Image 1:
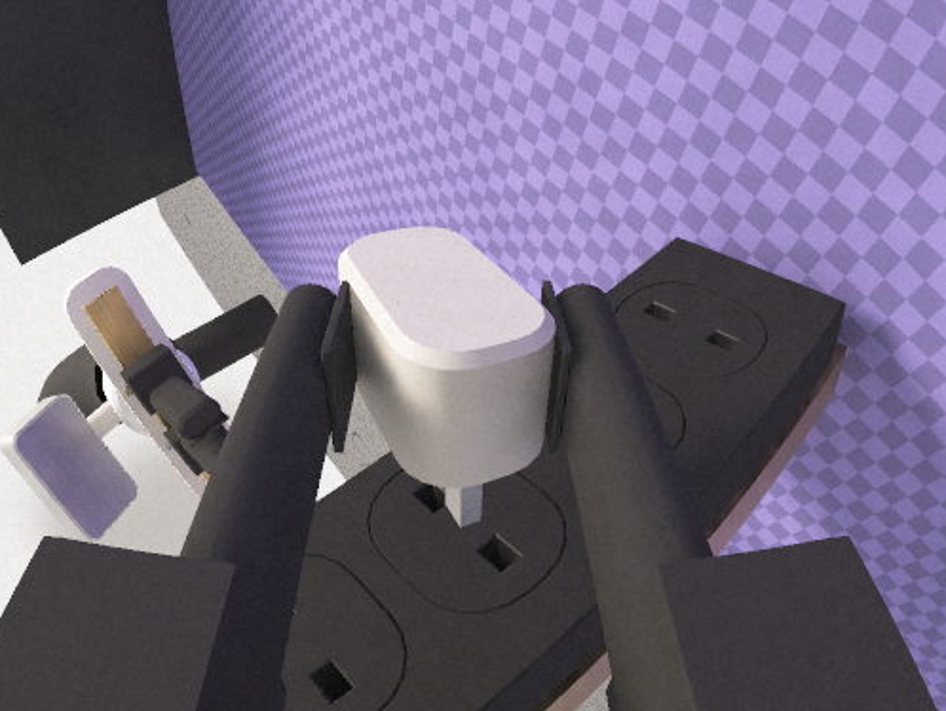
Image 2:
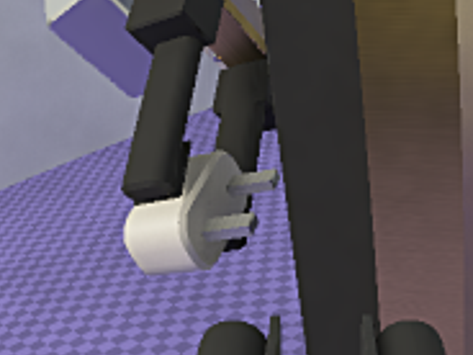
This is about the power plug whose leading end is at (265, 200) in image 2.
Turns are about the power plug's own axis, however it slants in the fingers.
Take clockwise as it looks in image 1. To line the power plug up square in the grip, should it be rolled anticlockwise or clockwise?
clockwise

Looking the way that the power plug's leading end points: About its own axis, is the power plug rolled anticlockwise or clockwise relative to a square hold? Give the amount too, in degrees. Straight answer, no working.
anticlockwise, 23.9 degrees
